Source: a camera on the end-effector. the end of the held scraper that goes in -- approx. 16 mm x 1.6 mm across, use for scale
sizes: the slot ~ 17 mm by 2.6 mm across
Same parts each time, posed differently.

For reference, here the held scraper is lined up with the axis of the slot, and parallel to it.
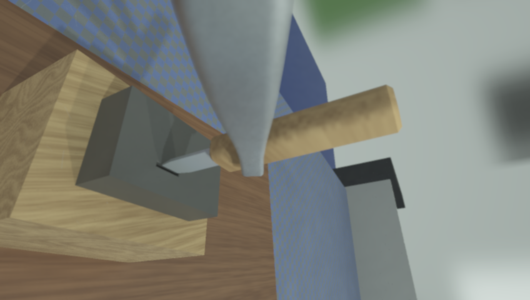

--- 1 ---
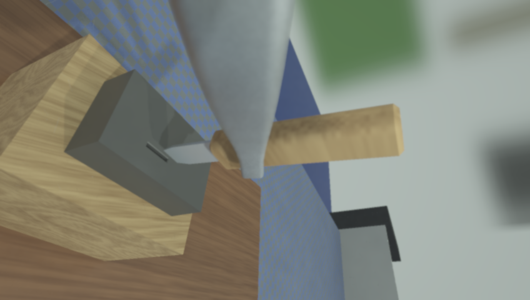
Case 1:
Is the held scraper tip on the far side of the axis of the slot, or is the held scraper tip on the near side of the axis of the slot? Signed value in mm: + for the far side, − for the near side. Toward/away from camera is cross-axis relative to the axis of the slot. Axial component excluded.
0.6

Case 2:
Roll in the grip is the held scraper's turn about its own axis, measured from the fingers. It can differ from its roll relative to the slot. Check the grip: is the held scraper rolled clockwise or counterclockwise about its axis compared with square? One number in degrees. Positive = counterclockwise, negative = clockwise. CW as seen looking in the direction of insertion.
-12

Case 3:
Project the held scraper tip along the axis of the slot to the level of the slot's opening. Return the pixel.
(160, 158)

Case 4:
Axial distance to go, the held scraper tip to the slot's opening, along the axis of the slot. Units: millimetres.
7.7 mm

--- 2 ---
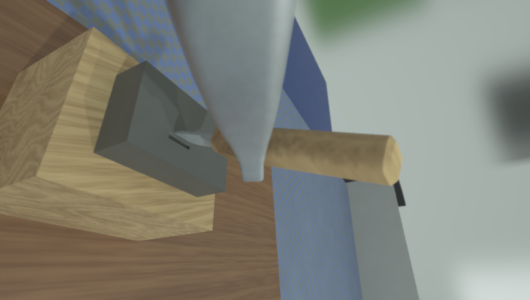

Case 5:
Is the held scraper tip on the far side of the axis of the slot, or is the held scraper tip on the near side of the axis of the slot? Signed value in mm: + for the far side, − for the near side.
2.3

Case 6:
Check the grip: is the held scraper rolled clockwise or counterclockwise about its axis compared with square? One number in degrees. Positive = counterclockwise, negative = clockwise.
0

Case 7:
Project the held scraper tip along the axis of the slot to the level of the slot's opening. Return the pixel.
(181, 137)

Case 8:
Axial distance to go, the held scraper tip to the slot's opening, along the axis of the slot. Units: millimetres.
0.5 mm

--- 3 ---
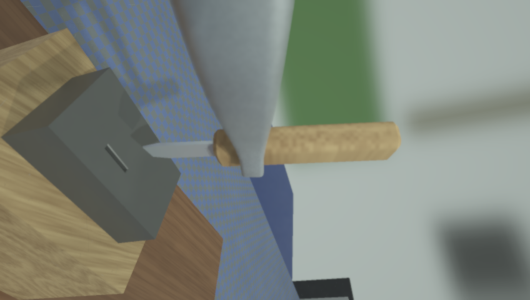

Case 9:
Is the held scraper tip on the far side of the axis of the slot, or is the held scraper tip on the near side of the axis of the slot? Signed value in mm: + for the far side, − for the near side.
1.5

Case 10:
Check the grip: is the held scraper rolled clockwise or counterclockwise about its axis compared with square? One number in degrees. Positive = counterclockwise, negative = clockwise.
6

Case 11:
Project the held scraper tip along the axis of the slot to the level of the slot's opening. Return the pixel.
(119, 157)

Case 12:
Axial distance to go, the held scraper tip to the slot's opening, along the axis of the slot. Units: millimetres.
17.1 mm

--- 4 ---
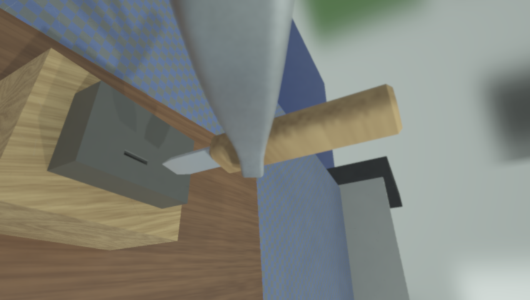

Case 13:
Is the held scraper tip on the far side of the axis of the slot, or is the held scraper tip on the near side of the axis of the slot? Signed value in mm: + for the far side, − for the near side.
-4.7

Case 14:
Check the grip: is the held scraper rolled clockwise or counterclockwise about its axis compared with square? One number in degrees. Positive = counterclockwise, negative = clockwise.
-8

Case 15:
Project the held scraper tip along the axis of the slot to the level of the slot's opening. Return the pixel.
(136, 178)

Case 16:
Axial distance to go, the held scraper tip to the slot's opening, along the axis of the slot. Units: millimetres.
26.7 mm

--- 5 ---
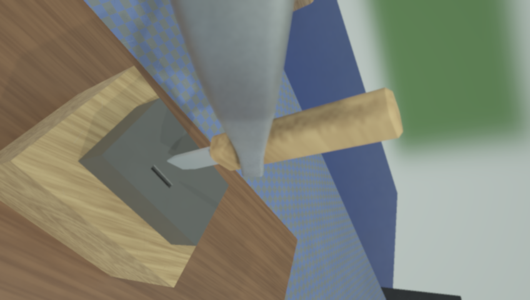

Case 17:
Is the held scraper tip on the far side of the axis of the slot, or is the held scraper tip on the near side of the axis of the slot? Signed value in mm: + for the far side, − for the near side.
1.4

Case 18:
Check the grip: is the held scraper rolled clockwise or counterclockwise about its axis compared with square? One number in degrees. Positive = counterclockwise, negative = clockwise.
-2

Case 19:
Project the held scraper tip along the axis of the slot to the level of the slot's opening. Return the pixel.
(162, 167)

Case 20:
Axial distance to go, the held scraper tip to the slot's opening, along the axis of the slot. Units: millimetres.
11.5 mm

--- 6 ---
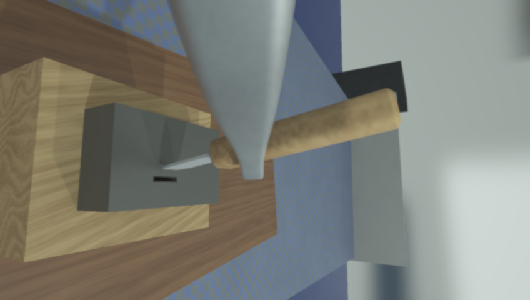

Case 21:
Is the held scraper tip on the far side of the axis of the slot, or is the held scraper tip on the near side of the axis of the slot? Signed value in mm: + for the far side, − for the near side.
0.7

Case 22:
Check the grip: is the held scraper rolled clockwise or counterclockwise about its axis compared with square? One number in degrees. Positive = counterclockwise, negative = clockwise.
19

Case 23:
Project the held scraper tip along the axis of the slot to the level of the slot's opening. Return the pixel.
(167, 168)

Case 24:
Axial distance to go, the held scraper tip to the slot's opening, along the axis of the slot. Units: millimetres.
2.4 mm

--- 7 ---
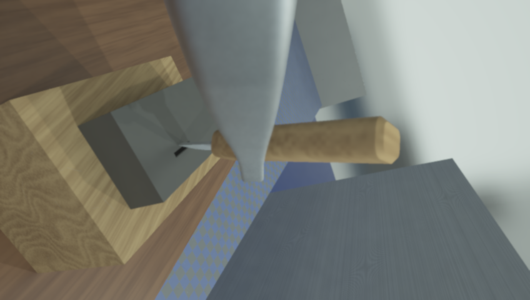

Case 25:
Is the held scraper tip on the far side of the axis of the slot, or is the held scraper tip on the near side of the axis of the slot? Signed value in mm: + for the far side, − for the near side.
2.1

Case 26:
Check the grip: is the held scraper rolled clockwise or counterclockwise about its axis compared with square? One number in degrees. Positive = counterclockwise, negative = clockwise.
12

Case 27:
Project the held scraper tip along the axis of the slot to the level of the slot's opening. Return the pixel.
(184, 147)

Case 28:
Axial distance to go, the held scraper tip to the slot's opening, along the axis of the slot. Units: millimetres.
1.6 mm
